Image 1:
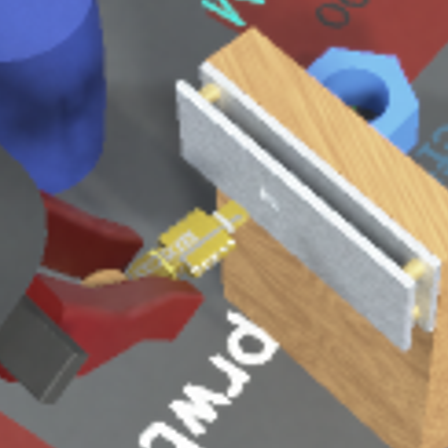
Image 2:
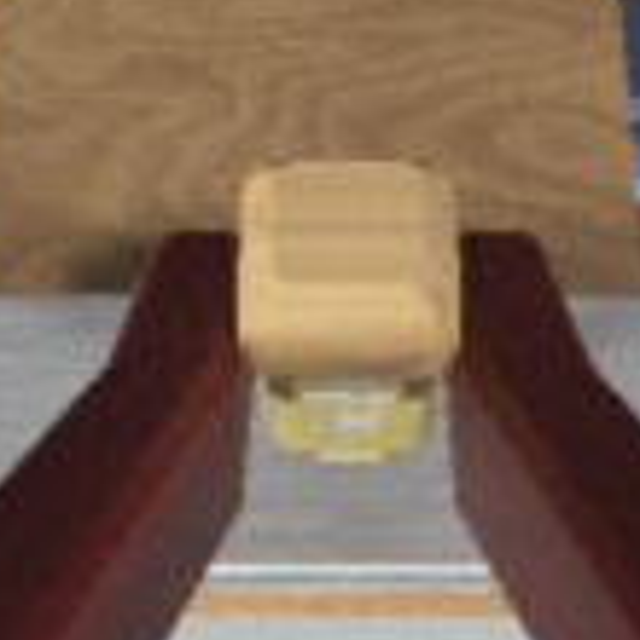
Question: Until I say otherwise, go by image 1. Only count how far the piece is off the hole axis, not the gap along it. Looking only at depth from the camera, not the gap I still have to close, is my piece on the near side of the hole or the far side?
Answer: It's on the near side.
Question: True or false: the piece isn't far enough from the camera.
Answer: True
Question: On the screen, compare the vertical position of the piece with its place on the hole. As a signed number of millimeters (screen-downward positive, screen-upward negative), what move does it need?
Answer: +2 mm
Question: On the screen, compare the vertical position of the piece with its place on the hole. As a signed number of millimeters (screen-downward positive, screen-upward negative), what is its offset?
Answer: -2 mm
